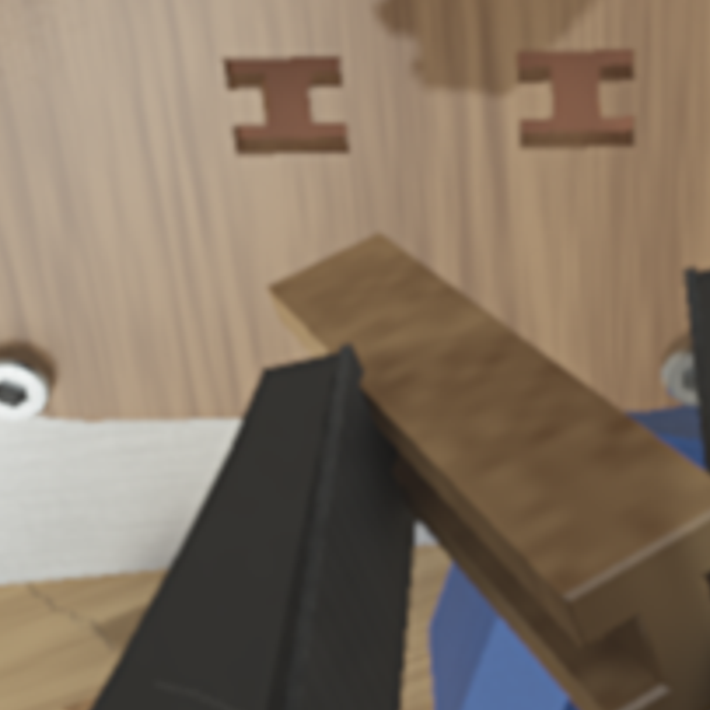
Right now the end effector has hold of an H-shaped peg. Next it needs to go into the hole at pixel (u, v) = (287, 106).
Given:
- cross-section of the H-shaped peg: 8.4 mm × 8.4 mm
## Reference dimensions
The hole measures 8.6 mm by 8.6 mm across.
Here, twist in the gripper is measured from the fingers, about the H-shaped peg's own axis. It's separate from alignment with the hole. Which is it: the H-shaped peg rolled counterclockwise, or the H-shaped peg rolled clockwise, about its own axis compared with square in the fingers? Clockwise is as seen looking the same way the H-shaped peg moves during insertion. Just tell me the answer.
Counterclockwise
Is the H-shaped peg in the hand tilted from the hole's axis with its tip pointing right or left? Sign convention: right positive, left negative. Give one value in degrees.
-17
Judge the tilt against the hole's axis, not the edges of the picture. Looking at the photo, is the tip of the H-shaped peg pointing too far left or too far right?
It's pointing too far left.
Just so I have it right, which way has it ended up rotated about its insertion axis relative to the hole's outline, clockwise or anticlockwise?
Anticlockwise
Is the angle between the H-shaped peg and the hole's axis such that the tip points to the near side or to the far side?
Far side
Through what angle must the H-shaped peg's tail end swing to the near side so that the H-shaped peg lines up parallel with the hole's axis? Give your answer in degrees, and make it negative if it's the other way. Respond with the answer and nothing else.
-28
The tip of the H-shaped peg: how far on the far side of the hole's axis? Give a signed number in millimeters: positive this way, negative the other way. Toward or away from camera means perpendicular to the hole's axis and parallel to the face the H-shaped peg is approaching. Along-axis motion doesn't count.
4
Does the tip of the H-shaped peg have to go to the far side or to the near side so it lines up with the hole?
Near side
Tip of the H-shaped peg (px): [344, 313]
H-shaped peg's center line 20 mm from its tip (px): [443, 405]
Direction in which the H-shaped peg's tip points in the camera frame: [-0.38, -0.10, 0.92]
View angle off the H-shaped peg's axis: 22°
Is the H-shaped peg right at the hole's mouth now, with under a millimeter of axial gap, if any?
No
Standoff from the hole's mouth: 17 mm
